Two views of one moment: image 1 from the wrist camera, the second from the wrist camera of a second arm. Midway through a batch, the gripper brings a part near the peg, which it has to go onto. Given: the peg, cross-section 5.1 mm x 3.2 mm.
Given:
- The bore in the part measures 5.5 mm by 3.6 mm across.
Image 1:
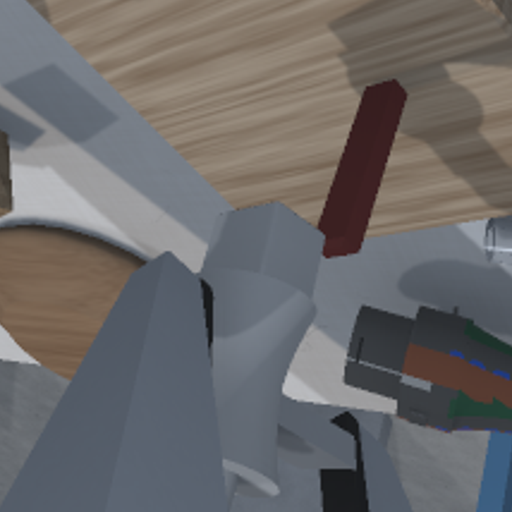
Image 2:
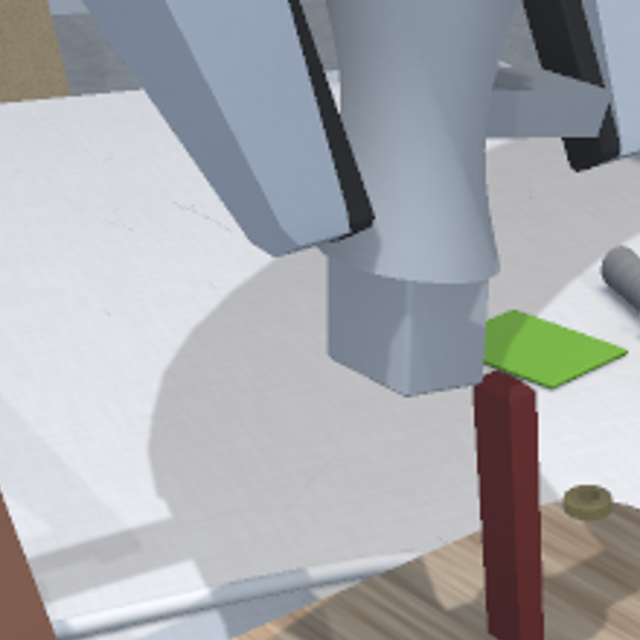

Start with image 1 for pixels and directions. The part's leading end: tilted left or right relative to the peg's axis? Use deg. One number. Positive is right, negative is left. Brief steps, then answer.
Leading end at (271, 223)
20 mm back along its center line: (226, 401)
If it were straight, that would be at (208, 386)
The difference has a component of 21.2 px right
At about 9.96 px/mm, that's 21.2 / 9.96 = 2.1 mm
Its rear end leans asin(2.1 / 20) = 6° that way, so its leading end points left
Answer: -6

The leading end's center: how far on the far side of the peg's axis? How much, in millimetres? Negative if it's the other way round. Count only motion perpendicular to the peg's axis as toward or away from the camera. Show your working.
Image 1: leading end at (271, 223), peg at (333, 252)
Image 2: leading end at (405, 371), peg at (503, 378)
Let g be the gap along the axis, d the offset away from image 1's camera, and s the offset to the right in image 1
s ≈ -7.9 mm
In image 1 it looks -0.6 mm out along the axis: 0.86 g + 0.51 d + 0.02 s = -0.6
In image 2 it looks -8.0 mm across the axis (right is positive): 0.99 d + 0.15 s = -8.0
Solving: g = 3.6 mm, d = -6.9 mm
Answer: -6.9

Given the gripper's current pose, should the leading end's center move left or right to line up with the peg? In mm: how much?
Right, 7.9 mm

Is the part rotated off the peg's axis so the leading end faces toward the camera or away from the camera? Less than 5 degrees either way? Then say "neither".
Toward
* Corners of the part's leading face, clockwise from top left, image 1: (215, 212), (279, 199), (328, 235), (263, 246)
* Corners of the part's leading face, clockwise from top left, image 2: (324, 357), (404, 345), (485, 385), (405, 399)
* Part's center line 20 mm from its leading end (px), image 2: (415, 90)
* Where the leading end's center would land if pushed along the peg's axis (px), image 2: (409, 413)
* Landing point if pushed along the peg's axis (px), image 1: (280, 198)
